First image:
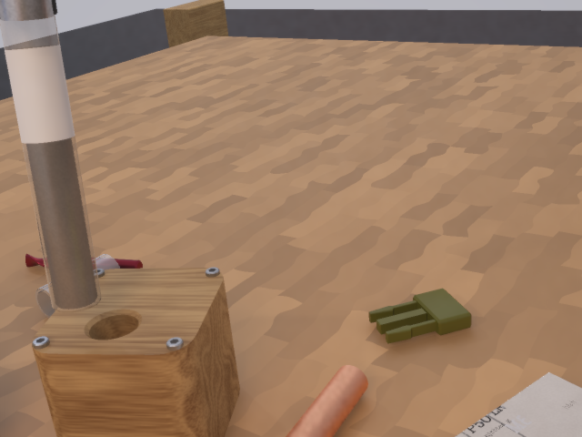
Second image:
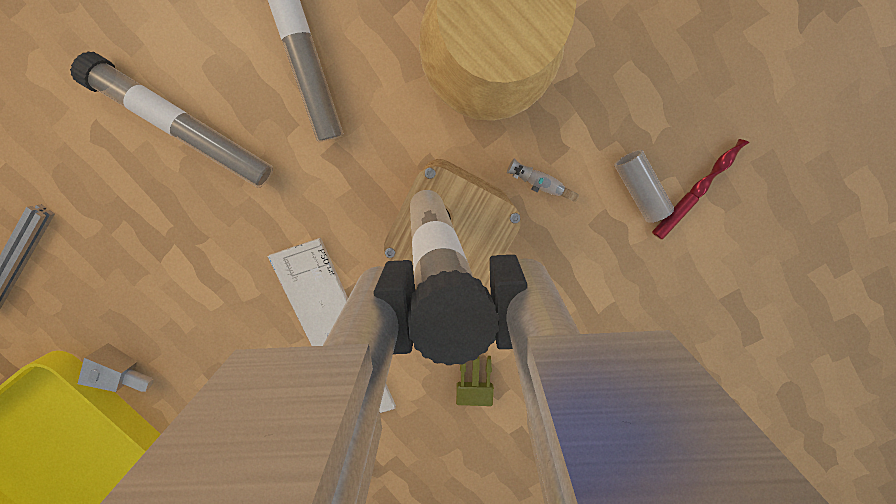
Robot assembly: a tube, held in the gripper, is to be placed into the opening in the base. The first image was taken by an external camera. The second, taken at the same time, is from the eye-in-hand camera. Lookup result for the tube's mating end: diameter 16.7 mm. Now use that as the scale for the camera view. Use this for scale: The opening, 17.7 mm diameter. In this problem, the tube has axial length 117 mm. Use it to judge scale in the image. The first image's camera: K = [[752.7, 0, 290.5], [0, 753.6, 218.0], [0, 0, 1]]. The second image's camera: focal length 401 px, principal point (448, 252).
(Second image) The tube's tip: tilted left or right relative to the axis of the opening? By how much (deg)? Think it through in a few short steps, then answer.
Tip at (426, 205)
50 mm back along its center line: (433, 236)
If it were straight, that would be at (416, 230)
The difference has a component of 16.5 px right
At about 2.62 px/mm, that's 16.5 / 2.62 = 6.3 mm
Its back end leans asin(6.3 / 50) = 7° that way, so its tip points left
Final answer: left, 7 degrees
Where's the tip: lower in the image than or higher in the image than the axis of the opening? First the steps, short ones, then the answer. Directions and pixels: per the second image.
Tip at (426, 205), opening at (434, 220)
Gap along the axis ≈ 12.7 mm
Pushed straight in, it lands at (428, 201)
Its miss has a component of 19.0 px up in the image
Scale that way ≈ 1.85 px/mm
Offset = 19.0 / 1.85 = 10.3 mm
Final answer: higher
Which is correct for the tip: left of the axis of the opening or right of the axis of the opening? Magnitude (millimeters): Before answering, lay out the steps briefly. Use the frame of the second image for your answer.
Tip at (426, 205), opening at (434, 220)
Gap along the axis ≈ 12.7 mm
Pushed straight in, it lands at (428, 201)
Its miss has a component of 5.8 px left
Scale that way ≈ 1.87 px/mm
Offset = 5.8 / 1.87 = 3.1 mm
Final answer: left, 3.1 mm
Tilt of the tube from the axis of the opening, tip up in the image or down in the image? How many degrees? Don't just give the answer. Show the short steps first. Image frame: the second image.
Tip at (426, 205)
50 mm back along its center line: (433, 236)
If it were straight, that would be at (416, 230)
The difference has a component of 6.5 px down in the image
At about 2.54 px/mm, that's 6.5 / 2.54 = 2.6 mm
Its back end leans asin(2.6 / 50) = 3° that way, so its tip points up in the image
Final answer: up, 3 degrees
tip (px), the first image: (77, 304)
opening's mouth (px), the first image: (113, 324)
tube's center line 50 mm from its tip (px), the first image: (52, 162)
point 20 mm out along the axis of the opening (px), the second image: (432, 229)
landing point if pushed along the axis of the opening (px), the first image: (85, 335)
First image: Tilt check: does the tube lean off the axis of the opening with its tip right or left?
left
